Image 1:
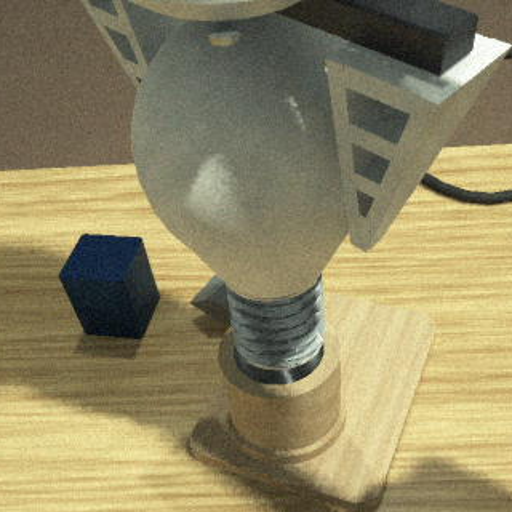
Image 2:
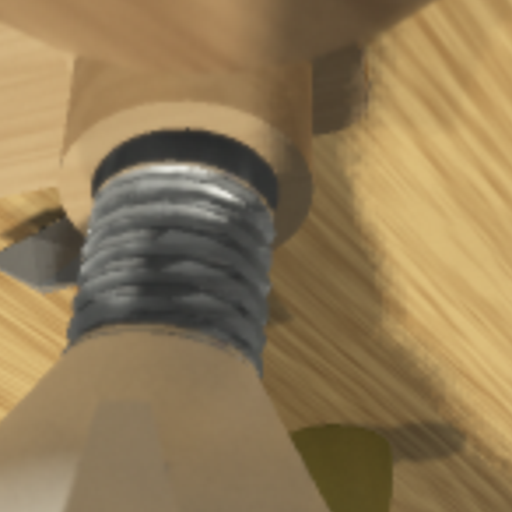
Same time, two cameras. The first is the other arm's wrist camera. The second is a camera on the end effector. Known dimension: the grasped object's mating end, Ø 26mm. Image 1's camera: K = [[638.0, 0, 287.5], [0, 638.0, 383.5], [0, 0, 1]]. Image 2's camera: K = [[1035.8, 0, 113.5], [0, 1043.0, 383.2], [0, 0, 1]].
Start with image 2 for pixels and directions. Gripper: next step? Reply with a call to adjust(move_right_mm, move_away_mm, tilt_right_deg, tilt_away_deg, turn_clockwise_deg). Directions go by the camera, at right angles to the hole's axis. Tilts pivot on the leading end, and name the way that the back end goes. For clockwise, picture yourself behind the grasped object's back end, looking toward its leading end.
adjust(0.0, 0.9, 4, -3, 0)
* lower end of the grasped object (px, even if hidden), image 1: x=279, y=340
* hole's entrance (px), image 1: x=278, y=349
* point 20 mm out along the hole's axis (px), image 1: x=272, y=299
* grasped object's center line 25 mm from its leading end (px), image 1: x=272, y=269
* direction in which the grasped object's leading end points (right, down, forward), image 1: [0.07, 0.68, 0.73]
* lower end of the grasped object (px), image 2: x=183, y=216
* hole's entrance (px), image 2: x=184, y=195
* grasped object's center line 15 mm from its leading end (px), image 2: x=169, y=309
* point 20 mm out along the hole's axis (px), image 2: x=177, y=314
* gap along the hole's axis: 4.4 mm
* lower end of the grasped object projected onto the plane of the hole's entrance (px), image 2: x=184, y=191
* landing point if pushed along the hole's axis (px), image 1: x=281, y=350
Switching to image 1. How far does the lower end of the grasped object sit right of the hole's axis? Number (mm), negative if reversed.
0.6
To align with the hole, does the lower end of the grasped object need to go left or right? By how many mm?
0.6 mm left
